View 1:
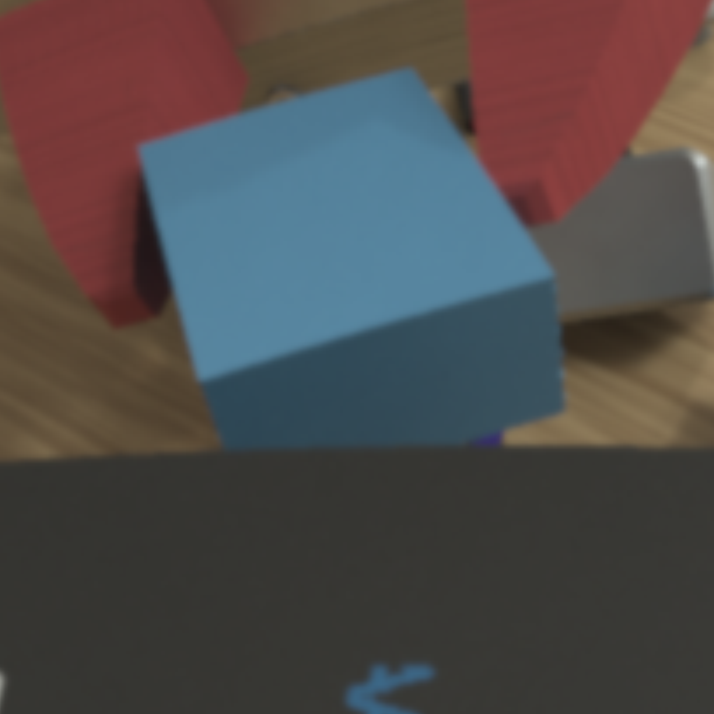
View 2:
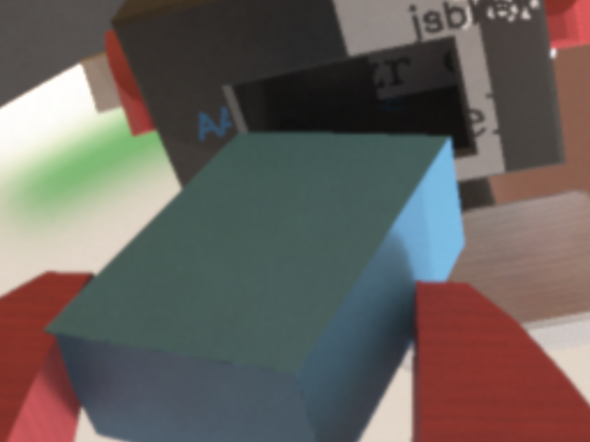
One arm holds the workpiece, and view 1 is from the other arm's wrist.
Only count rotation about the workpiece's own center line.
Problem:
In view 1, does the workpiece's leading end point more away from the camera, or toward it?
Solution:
toward
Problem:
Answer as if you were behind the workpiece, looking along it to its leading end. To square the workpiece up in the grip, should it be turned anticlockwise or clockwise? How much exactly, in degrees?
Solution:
12 deg clockwise
